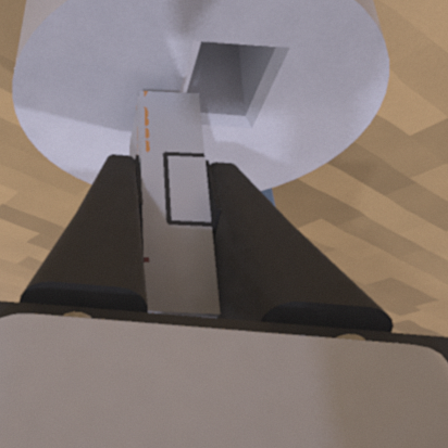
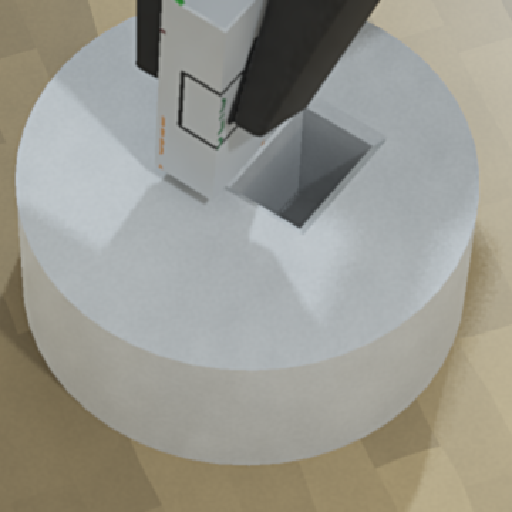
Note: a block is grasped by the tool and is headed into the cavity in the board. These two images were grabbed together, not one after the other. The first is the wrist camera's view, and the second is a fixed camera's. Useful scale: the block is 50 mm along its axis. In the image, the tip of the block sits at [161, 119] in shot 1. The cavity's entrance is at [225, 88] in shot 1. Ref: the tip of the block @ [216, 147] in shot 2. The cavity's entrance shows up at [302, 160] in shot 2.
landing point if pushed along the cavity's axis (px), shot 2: [216, 157]

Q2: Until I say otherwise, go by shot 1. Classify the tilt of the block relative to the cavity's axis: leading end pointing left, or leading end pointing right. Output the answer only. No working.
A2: left

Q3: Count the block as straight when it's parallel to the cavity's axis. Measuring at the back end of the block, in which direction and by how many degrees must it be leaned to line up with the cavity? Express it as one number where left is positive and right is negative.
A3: +2°
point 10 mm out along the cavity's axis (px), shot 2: [304, 126]
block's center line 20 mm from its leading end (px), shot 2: [221, 80]
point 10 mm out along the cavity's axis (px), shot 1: [228, 124]
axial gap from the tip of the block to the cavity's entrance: 3 mm

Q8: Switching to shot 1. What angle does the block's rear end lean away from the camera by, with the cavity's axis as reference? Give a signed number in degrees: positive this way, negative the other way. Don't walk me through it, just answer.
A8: 0
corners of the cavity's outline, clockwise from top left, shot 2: [303, 99], [373, 139], [300, 222], [230, 181]
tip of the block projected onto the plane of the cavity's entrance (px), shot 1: [161, 109]
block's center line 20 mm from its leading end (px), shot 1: [165, 194]

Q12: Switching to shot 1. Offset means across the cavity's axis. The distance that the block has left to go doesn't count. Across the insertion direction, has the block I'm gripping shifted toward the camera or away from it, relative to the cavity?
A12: It has shifted away from the camera.
